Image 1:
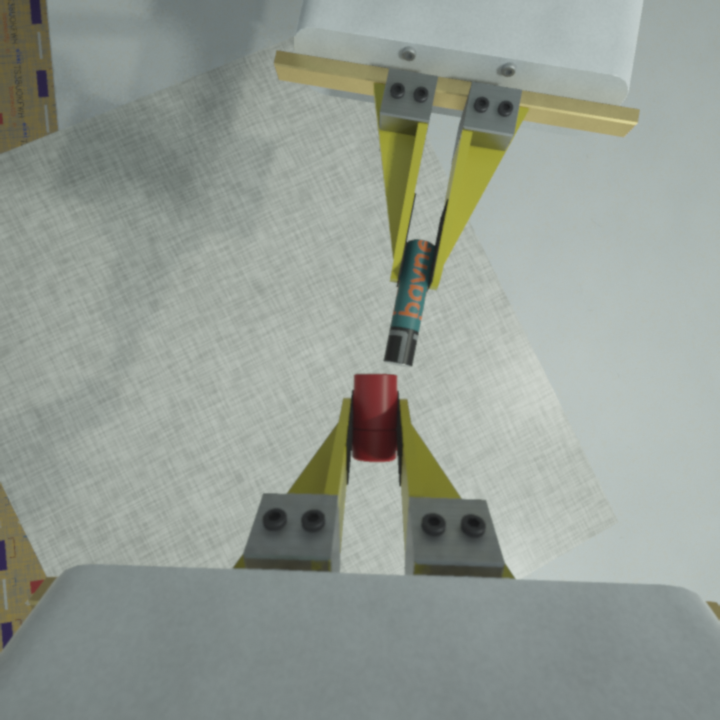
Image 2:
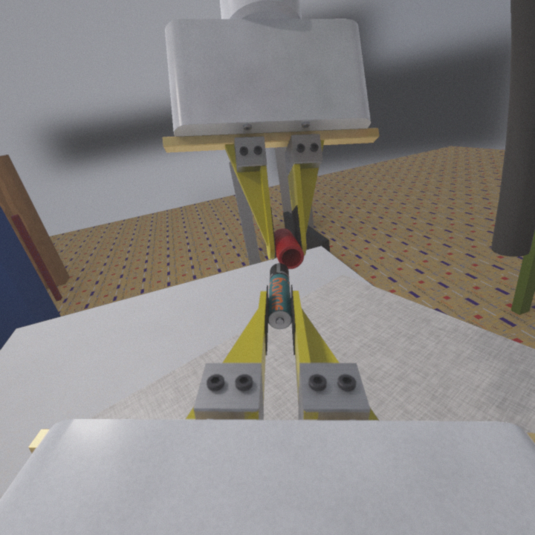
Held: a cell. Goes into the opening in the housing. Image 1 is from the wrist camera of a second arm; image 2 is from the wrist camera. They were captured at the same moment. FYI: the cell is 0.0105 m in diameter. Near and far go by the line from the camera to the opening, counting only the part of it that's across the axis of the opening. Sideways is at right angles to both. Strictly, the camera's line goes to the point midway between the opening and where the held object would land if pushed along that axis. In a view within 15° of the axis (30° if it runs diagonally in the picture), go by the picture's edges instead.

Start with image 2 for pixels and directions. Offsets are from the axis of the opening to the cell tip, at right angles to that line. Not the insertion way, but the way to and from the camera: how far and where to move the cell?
2.4 mm closer to the camera
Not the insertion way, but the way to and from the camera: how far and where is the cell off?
2.4 mm too far from the camera
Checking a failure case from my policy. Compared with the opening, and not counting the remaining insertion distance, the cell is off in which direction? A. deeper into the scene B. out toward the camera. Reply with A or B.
A
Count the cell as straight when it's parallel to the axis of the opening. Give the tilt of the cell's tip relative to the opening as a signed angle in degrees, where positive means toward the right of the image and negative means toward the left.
+10°
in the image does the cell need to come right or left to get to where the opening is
right
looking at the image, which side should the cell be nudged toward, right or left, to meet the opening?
right
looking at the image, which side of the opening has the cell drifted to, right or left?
left
